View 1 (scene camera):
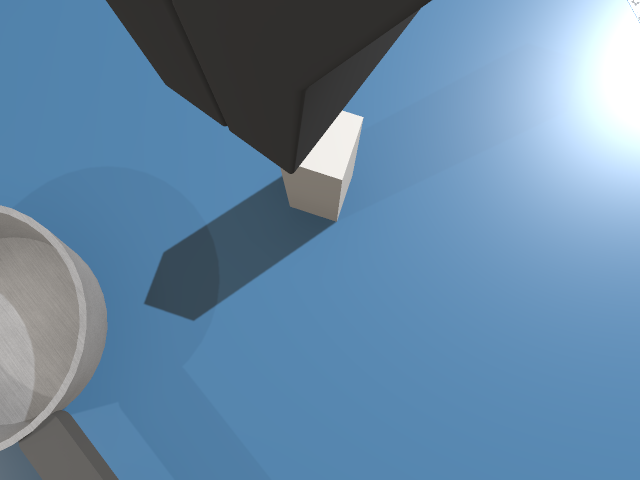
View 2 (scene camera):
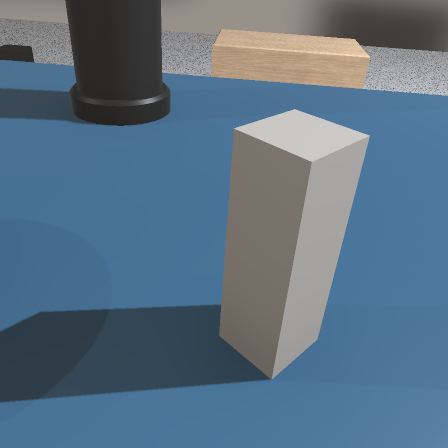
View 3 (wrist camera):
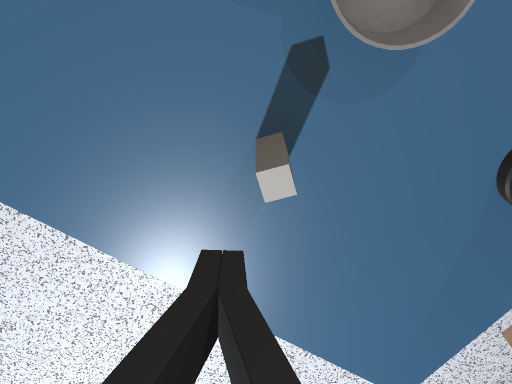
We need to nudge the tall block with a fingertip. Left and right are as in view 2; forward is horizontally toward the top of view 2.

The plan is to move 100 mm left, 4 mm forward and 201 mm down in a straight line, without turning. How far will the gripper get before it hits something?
All the way
